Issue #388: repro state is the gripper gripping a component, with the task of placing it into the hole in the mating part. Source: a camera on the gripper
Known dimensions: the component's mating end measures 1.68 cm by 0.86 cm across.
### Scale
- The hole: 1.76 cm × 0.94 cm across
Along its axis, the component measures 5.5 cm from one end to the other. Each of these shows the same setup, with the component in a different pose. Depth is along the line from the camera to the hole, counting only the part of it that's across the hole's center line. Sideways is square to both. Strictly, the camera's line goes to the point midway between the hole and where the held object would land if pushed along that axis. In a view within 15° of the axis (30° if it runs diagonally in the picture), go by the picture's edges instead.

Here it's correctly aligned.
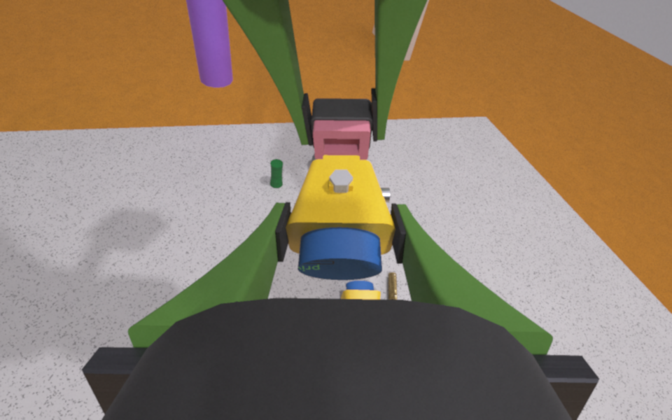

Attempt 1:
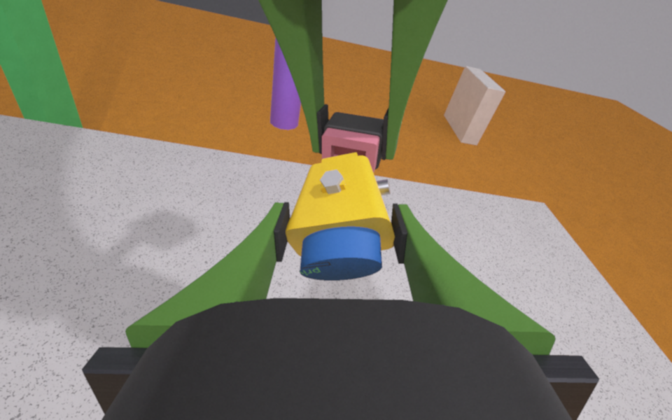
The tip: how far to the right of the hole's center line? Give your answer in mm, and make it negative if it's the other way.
-1.6
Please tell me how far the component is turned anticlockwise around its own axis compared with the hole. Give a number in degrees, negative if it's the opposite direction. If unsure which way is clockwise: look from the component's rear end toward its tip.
16
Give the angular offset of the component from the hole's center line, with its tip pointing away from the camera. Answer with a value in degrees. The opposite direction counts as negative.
-6
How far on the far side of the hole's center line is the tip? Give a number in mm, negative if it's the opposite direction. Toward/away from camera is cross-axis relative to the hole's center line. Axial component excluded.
-1.8
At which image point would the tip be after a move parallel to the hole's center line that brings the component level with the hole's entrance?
(346, 152)
